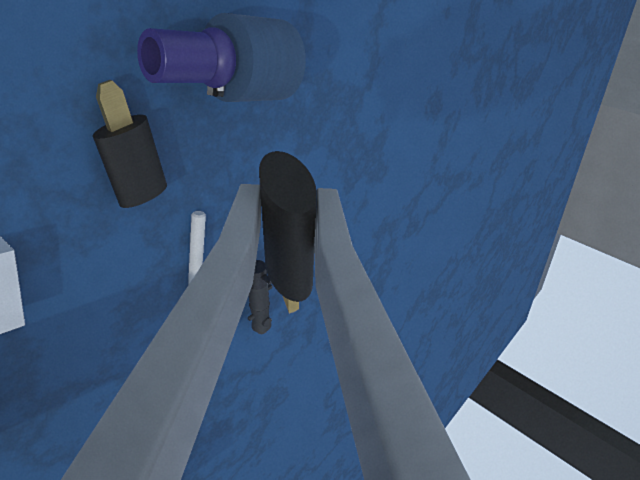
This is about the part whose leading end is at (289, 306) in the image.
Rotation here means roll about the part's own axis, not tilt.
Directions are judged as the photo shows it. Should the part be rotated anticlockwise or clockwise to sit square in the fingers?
clockwise

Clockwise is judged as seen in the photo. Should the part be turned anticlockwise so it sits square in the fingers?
no

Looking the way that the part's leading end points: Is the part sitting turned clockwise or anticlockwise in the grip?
anticlockwise
